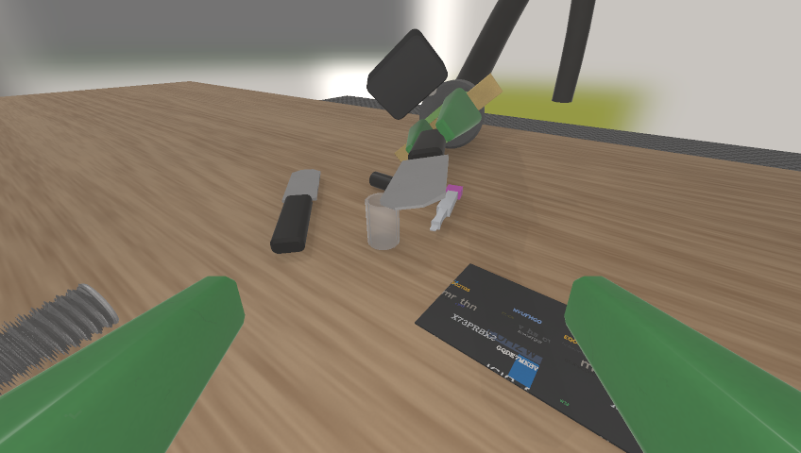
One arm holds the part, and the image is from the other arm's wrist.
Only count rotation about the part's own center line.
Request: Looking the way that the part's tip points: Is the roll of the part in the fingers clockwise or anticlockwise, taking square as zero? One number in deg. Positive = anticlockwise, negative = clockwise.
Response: 30.3

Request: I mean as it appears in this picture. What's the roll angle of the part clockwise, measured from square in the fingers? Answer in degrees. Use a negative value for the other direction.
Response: 30.3

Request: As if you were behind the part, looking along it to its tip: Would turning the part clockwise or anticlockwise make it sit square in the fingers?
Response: clockwise

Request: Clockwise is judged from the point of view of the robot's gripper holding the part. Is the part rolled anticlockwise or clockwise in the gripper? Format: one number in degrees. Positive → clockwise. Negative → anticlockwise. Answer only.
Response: -30.3
